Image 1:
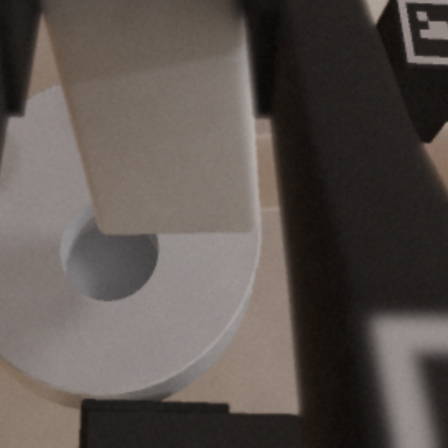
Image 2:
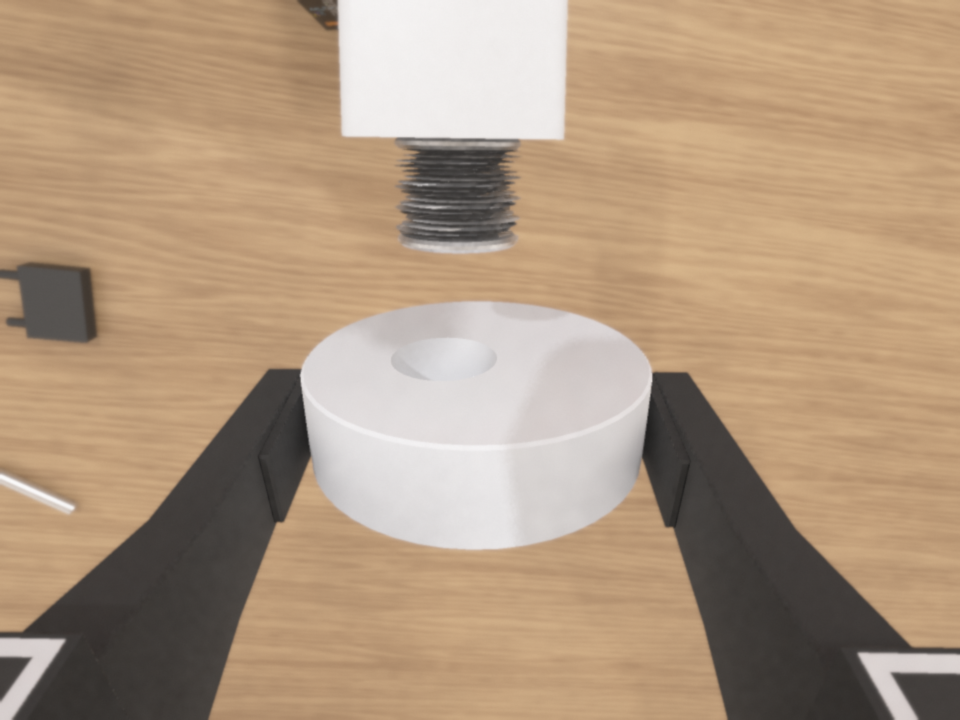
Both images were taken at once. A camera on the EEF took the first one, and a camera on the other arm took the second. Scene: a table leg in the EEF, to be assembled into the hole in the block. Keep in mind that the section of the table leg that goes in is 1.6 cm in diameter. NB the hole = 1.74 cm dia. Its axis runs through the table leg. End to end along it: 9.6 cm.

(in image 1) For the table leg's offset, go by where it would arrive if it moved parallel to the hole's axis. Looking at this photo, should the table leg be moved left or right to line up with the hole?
It should be moved left.
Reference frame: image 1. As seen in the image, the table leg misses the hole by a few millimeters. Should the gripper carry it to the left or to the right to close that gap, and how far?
To the left, 13 mm
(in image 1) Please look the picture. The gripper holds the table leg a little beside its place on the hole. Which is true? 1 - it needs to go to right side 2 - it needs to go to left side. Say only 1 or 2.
2
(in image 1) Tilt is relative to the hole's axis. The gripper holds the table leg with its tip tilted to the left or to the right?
The tip is tilted to the right.
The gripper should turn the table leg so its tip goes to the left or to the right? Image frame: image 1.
So the tip goes to the left.
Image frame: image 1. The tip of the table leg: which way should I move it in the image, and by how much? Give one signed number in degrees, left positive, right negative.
3°
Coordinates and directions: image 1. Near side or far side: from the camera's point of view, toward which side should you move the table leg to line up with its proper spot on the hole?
Near side
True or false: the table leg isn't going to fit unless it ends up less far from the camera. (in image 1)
True
